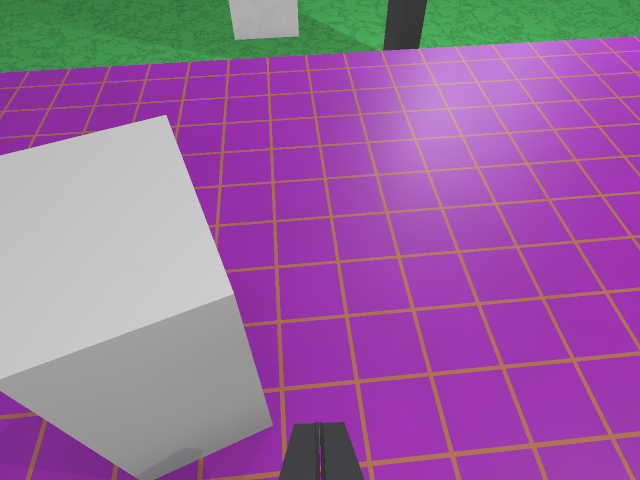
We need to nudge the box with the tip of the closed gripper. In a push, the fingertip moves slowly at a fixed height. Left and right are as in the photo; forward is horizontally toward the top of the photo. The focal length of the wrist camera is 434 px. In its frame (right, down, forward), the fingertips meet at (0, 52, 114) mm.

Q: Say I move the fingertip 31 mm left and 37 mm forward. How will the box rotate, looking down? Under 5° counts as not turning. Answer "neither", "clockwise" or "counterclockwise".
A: counterclockwise

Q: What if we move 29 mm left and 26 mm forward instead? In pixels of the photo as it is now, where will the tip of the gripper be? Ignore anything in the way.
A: (222, 347)

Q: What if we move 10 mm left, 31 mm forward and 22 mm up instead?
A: (280, 292)
